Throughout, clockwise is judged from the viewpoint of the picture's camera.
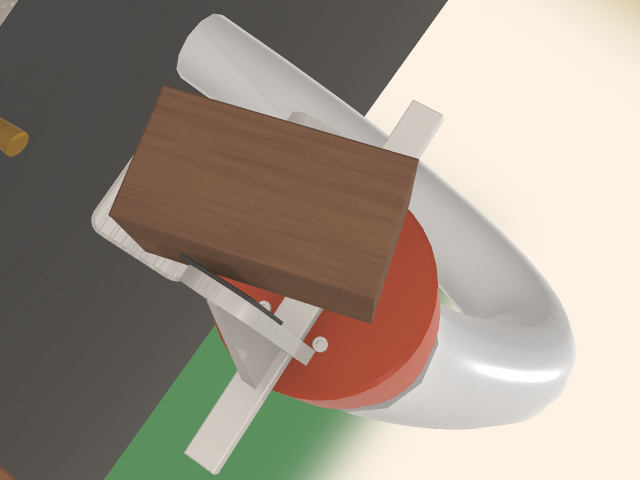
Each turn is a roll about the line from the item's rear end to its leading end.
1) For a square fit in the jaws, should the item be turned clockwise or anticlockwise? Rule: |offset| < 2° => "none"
Clockwise
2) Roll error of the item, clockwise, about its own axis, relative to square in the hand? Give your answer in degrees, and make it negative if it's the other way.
-15
